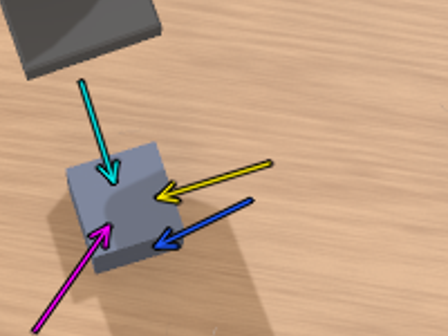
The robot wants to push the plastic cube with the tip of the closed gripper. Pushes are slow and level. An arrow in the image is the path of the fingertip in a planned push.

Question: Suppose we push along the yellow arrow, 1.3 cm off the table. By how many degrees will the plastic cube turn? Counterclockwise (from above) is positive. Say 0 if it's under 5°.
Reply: 0
